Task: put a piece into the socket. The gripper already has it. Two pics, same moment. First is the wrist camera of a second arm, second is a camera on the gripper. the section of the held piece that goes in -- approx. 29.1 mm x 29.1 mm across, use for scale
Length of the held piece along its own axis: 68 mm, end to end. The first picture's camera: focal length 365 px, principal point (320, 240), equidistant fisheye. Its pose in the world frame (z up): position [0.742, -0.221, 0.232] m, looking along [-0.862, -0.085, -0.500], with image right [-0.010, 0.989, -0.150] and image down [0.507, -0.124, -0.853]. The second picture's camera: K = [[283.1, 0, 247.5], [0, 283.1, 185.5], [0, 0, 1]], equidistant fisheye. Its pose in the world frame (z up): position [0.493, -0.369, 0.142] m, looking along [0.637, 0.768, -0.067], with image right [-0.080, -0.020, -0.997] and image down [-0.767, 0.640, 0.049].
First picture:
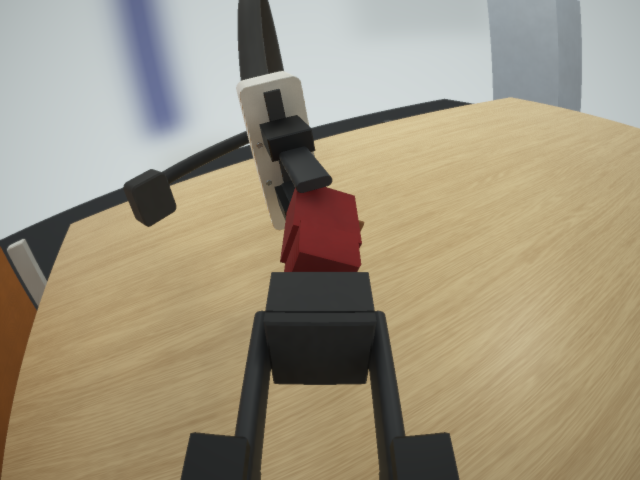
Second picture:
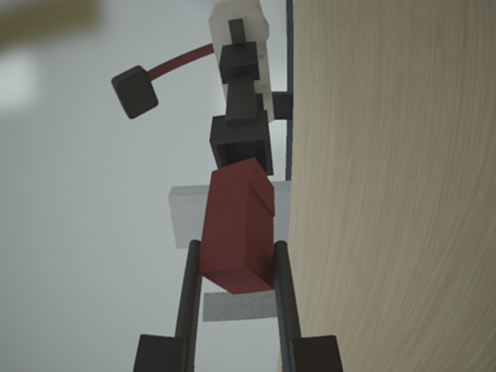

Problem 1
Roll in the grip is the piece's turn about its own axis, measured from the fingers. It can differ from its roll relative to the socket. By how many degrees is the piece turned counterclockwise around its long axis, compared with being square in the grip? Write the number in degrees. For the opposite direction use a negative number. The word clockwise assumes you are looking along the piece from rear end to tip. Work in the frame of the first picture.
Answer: 28
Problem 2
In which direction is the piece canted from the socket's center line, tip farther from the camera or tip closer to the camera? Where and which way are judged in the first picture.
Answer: Farther
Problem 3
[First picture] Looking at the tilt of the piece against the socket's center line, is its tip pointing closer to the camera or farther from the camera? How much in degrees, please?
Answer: 3 degrees farther
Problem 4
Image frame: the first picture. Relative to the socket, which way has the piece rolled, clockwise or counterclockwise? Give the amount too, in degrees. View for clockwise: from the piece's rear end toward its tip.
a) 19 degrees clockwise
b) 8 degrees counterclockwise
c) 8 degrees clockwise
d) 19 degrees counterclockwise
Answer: d
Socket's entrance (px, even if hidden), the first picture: (320, 306)
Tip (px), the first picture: (320, 281)
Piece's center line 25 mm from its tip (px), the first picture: (320, 247)
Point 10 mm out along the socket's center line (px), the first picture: (320, 290)
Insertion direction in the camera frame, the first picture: [0.00, 0.56, -0.83]
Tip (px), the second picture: (243, 178)
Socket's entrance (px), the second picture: (243, 159)
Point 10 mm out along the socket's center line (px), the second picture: (243, 170)
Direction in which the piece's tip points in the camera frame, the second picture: [0.03, -0.77, 0.63]
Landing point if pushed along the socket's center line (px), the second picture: (243, 159)
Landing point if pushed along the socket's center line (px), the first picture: (320, 306)
